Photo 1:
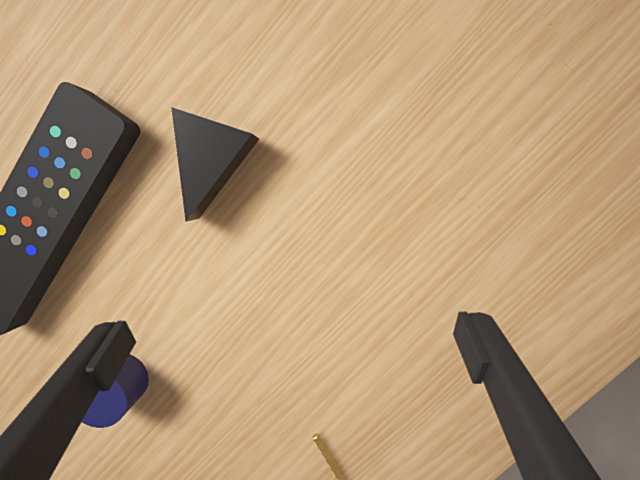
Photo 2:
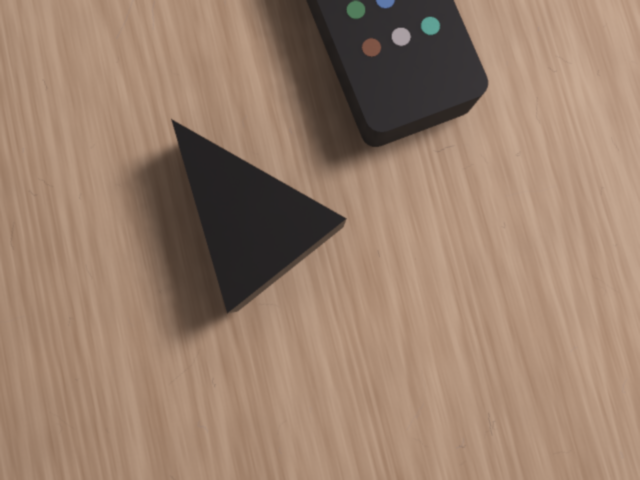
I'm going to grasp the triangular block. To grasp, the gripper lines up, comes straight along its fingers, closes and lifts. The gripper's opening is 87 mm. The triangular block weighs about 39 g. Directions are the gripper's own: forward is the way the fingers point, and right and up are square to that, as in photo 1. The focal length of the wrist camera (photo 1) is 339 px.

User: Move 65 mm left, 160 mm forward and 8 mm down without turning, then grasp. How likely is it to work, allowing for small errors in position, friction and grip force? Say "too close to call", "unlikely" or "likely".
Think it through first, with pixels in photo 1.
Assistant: Open fingertips: [152, 159] and [278, 153]
Their height above the table: 11 mm
Way in: clear.
The fingers overlap it by 17 mm from their tips.
Width at the pads: 41 mm
Once gripped, the pads press on it about 20° from head-on.
Weight: about 39 g
Center of mass: [209, 156]
The pads can hold that.
Answer: likely

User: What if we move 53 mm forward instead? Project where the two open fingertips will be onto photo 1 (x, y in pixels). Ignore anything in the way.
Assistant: [193, 228] and [411, 220]

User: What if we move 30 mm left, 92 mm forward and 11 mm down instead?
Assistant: [165, 208] and [333, 202]

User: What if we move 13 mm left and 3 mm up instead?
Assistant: [80, 322] and [407, 314]

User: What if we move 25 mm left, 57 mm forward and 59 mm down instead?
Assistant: [177, 322] and [347, 317]

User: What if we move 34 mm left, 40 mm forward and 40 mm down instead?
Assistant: [131, 322] and [328, 317]

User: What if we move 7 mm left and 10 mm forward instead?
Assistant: [124, 304] and [419, 296]
